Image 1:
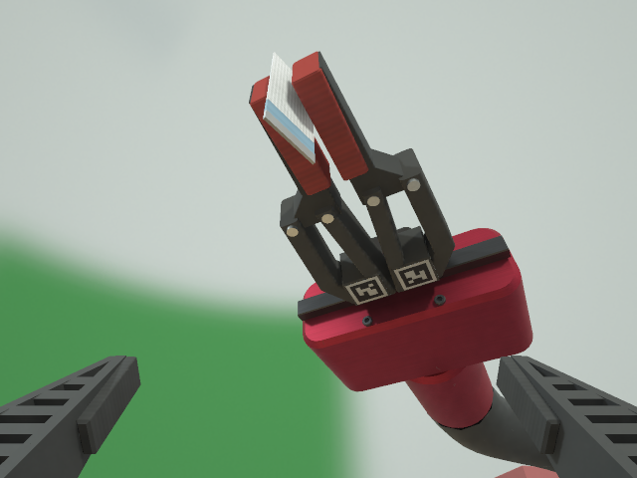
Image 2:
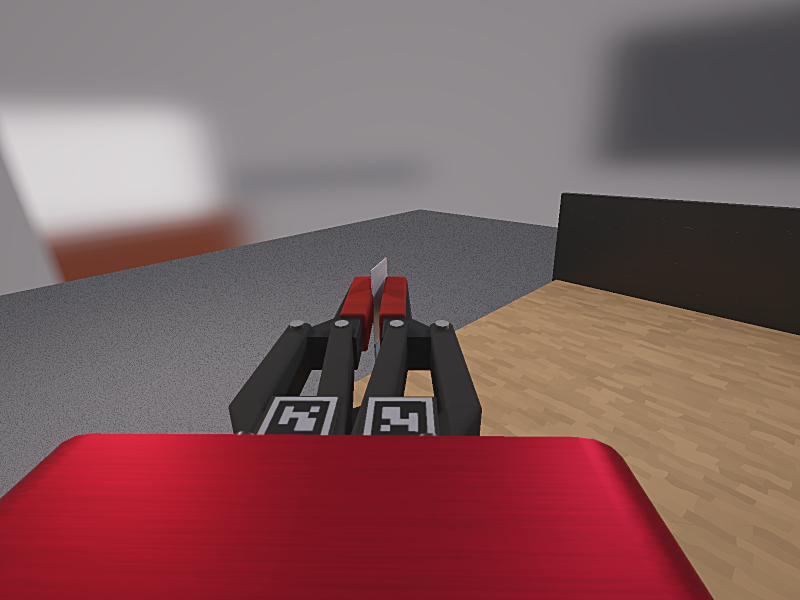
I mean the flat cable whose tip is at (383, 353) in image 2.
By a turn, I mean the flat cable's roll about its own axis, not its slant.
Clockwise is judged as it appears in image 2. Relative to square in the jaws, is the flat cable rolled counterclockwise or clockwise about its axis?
Clockwise

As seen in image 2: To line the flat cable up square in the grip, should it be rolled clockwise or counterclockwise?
Counterclockwise
